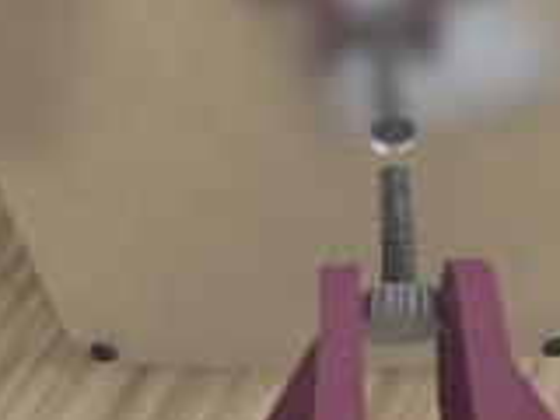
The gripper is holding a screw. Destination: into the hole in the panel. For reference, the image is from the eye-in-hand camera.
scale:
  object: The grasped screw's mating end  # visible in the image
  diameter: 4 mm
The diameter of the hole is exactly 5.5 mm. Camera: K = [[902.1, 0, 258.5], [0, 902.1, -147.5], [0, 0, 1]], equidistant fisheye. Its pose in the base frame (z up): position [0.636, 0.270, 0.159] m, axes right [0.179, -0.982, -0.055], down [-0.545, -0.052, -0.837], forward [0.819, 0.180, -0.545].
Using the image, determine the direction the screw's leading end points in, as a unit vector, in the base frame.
[0.99, 0.11, 0.01]

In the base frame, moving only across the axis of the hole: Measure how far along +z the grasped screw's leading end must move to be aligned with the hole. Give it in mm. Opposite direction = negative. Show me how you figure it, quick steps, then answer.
Move right ≈ 0.2 mm, along [0.14, -0.99, 0.10]
Move to the far side ≈ -3.5 mm, along [0.01, -0.10, -1.00]
z: 0.2 × 0.1 + -3.5 × -1.0 = 3.5 mm
So: +3.5

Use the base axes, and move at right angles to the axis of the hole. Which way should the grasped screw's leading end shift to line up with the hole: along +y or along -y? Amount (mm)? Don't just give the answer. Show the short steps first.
Move right ≈ 0.2 mm, along [0.14, -0.99, 0.10]
Move to the far side ≈ -3.5 mm, along [0.01, -0.10, -1.00]
y: 0.2 × -0.99 + -3.5 × -0.1 = 0.2 mm
So: +y, 0.2 mm

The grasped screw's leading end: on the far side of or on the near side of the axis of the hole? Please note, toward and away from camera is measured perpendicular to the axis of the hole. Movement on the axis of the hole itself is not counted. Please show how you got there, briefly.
Leading end at [394, 171], hole at [393, 136]
Gap along the axis ≈ 2.9 mm
Pushed straight in, it lands at [393, 153]
Its miss has a component of 17.3 px to the far side
Scale that way ≈ 4.91 px/mm
Offset = 17.3 / 4.91 = 3.5 mm
So: far side

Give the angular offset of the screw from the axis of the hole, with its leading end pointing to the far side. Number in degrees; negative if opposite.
-1
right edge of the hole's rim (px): [416, 134]
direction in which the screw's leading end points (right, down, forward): [0.07, -0.56, 0.83]
